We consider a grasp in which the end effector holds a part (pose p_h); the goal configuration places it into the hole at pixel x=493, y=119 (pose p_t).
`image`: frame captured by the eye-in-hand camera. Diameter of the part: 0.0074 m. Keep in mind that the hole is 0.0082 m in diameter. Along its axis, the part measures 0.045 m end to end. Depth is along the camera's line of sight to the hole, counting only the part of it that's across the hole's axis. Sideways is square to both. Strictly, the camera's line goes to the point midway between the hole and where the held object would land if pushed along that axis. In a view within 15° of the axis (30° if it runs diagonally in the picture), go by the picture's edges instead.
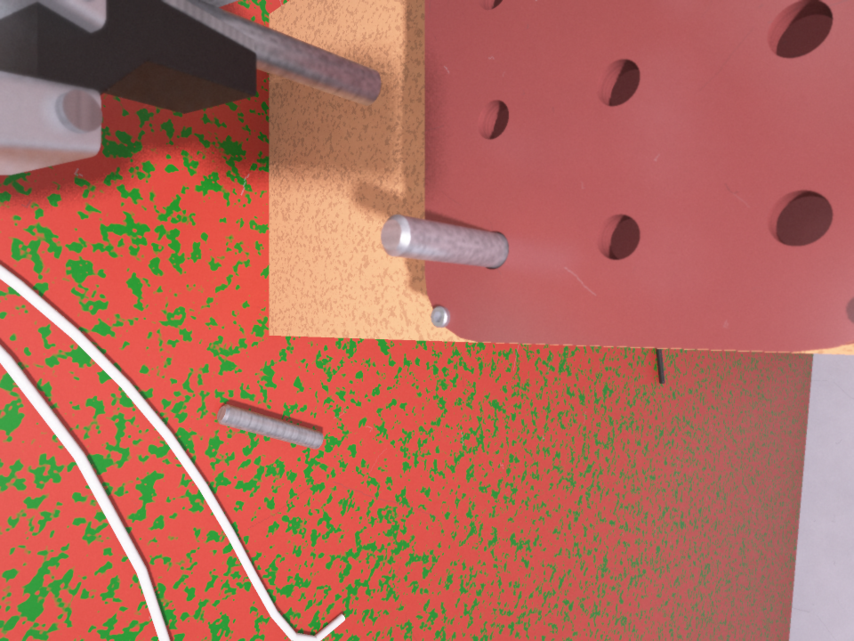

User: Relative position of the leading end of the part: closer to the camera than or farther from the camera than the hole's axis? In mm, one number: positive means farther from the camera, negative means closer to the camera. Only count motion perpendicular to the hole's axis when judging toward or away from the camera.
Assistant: +20
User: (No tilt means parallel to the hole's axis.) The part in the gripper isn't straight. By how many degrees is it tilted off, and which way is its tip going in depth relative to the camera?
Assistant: 2°, tip toward the camera
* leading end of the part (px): [373, 89]
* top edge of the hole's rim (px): [500, 100]
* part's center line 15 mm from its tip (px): [313, 67]
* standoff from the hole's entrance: 17 mm
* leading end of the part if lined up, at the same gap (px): [438, 96]
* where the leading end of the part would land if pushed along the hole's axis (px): [428, 110]
